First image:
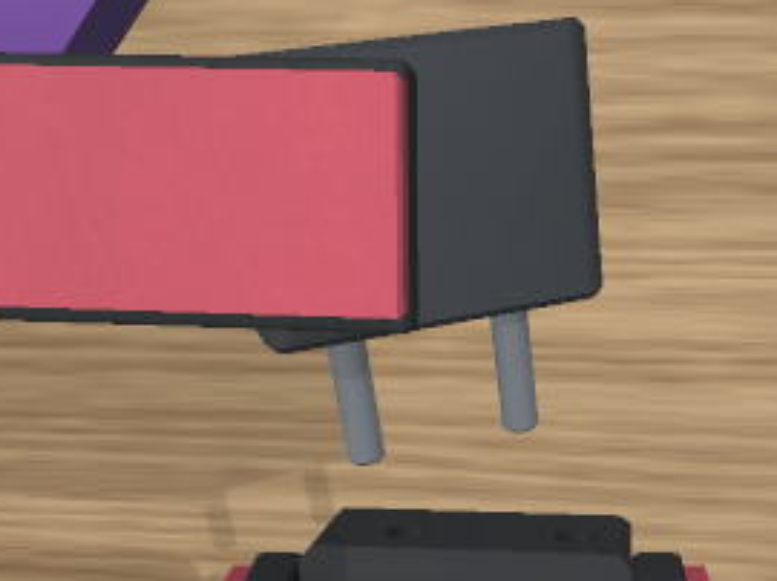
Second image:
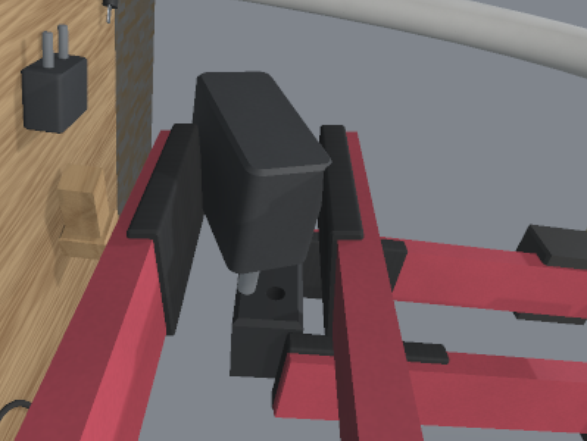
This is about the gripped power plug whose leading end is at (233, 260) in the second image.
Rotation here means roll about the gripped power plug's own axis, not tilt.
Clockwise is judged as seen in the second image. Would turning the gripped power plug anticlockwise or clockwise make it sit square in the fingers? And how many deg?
Clockwise, 23.0°

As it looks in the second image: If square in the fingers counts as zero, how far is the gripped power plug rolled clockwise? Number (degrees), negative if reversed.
-23.0

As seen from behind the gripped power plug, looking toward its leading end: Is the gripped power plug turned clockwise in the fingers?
No
